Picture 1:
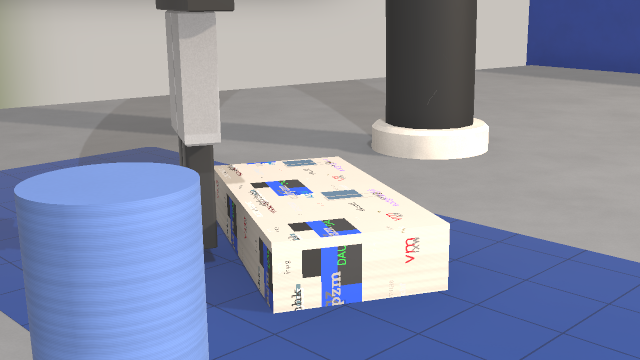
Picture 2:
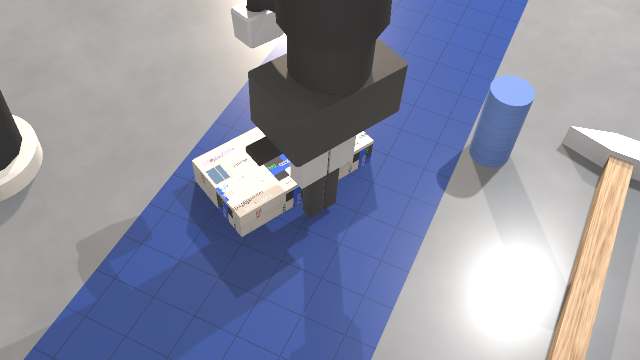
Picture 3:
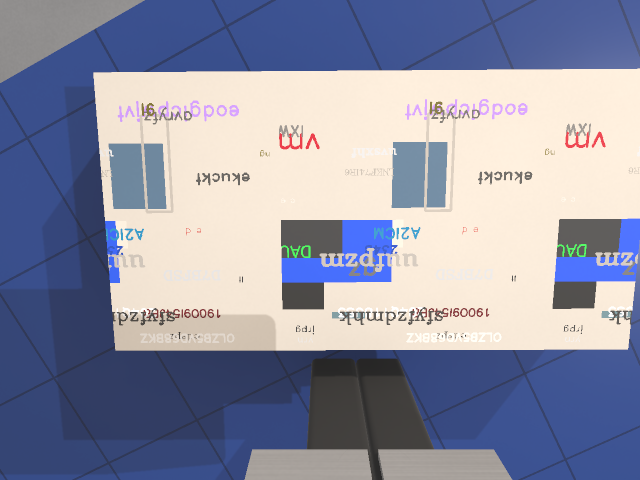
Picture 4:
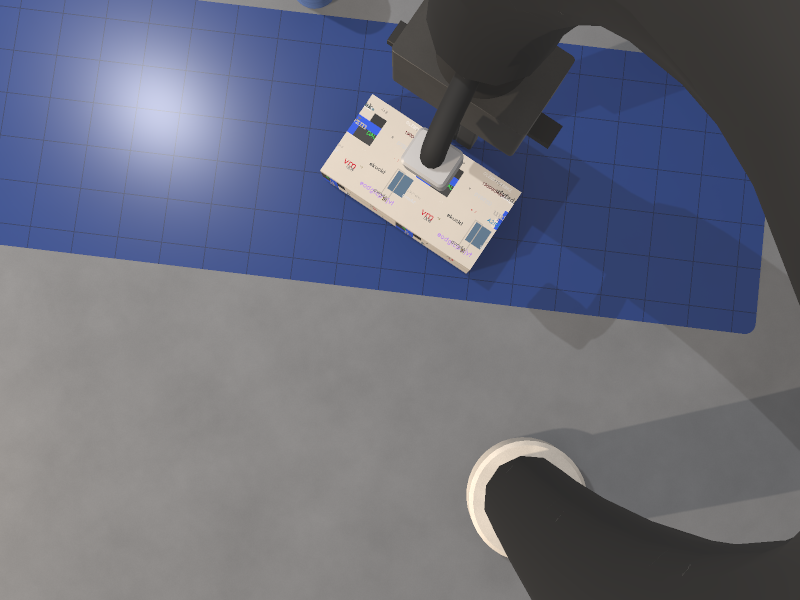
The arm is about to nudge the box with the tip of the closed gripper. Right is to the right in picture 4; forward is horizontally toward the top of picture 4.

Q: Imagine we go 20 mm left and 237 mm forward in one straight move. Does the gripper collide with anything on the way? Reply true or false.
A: true
